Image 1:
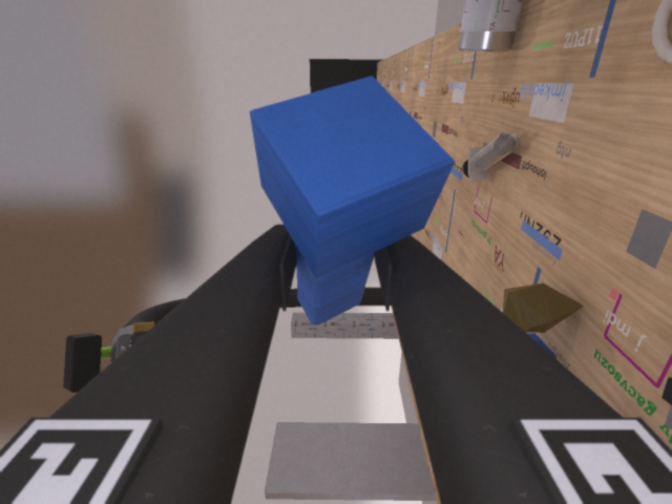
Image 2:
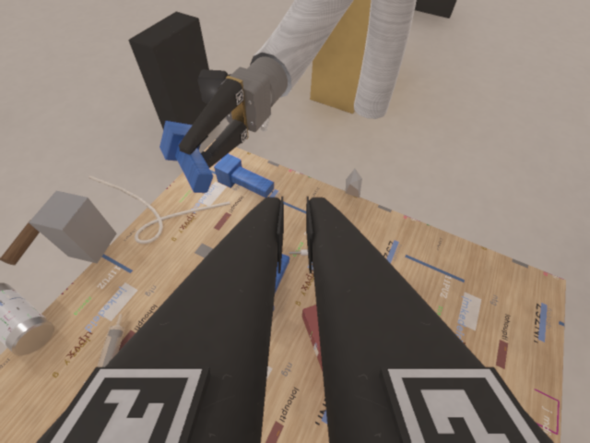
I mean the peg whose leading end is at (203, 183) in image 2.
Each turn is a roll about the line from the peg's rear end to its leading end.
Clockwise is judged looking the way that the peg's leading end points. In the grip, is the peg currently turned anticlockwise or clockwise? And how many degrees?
29 deg anticlockwise
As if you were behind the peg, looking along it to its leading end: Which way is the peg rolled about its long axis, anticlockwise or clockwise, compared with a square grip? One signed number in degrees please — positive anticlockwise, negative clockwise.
29
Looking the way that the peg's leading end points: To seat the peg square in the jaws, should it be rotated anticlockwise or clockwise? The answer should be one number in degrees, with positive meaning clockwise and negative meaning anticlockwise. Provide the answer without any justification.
29
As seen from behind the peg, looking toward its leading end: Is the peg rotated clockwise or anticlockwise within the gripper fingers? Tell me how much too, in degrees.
29 deg anticlockwise
